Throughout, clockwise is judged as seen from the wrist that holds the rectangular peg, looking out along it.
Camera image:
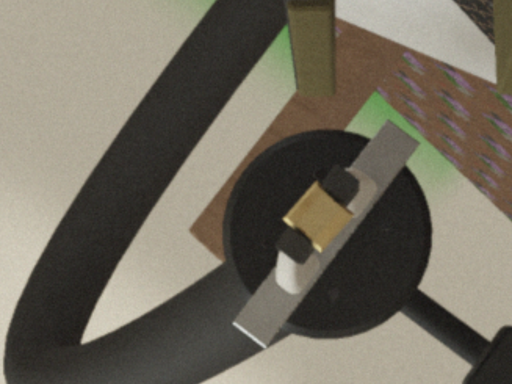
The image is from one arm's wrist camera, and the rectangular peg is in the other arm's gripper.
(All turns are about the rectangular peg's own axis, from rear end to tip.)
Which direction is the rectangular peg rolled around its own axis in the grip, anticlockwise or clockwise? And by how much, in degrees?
4° anticlockwise

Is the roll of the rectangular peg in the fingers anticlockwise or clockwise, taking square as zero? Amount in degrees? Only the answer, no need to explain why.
4° anticlockwise
